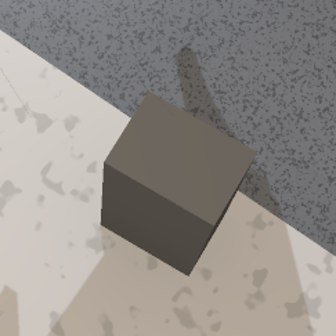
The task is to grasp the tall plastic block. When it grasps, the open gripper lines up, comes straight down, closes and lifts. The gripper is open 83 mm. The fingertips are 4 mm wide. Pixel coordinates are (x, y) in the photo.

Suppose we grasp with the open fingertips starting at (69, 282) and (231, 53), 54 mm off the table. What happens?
It's held firmly, and lifts cleanly.
